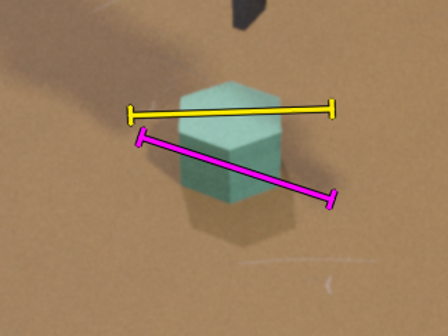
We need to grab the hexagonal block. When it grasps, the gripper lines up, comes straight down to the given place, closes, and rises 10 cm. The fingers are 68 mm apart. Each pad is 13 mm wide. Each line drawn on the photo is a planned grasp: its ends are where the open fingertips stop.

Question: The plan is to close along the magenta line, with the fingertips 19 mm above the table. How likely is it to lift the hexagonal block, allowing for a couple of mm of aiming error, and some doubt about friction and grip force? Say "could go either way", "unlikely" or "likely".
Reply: unlikely
